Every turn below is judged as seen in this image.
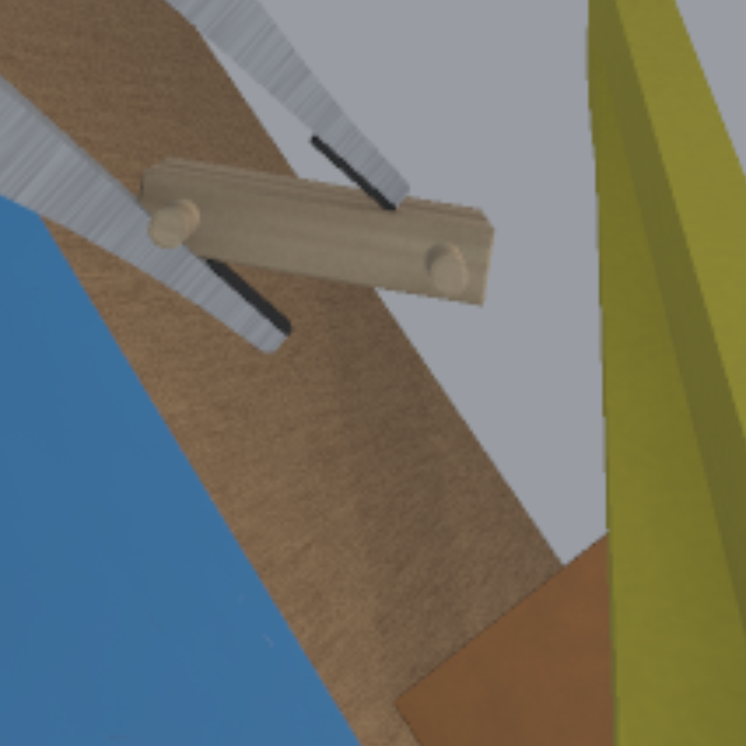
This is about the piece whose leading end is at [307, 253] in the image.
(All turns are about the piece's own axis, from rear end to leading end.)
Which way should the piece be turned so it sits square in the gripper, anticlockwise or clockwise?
Clockwise
